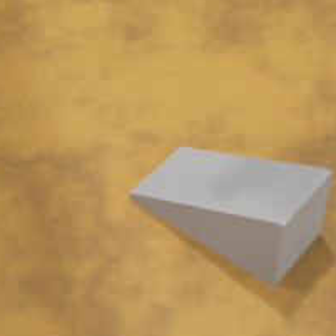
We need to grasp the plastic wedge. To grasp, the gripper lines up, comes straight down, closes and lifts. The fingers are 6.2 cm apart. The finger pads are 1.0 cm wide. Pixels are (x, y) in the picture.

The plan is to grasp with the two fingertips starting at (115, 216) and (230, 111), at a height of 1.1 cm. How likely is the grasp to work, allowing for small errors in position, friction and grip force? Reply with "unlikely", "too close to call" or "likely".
unlikely
